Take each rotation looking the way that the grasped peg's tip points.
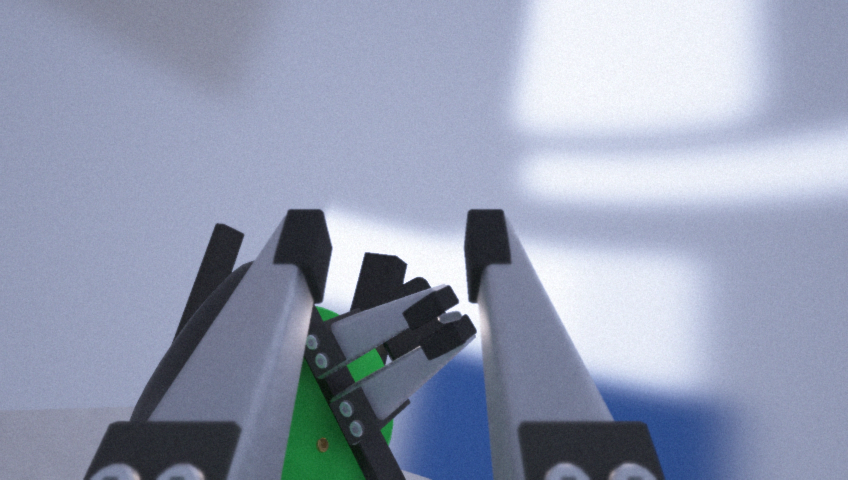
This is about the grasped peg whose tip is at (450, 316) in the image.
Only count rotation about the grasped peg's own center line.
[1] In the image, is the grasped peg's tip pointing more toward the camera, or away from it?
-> toward

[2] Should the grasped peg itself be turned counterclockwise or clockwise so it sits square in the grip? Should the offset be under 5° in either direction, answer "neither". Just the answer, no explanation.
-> clockwise

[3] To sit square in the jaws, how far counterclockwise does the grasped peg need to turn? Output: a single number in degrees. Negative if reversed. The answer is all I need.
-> -15
